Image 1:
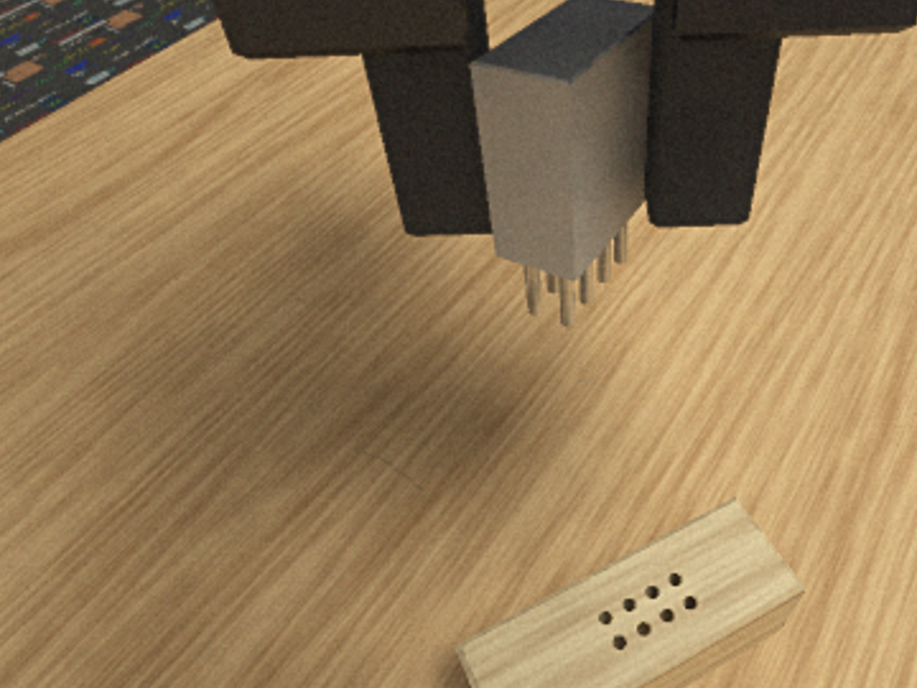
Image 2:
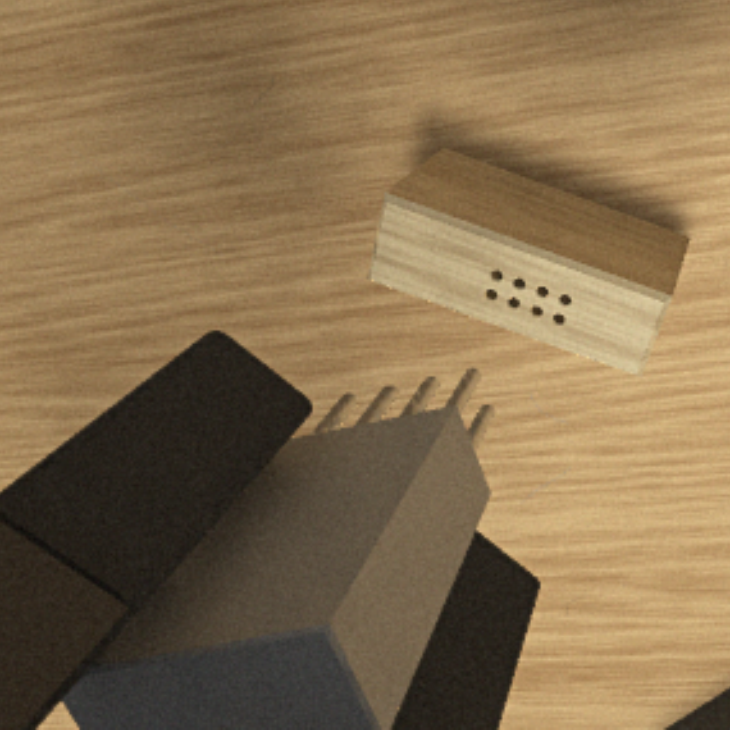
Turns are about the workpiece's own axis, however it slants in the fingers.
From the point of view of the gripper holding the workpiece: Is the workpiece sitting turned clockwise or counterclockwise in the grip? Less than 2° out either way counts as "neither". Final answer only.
Clockwise

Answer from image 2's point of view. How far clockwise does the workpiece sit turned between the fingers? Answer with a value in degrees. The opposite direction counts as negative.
30
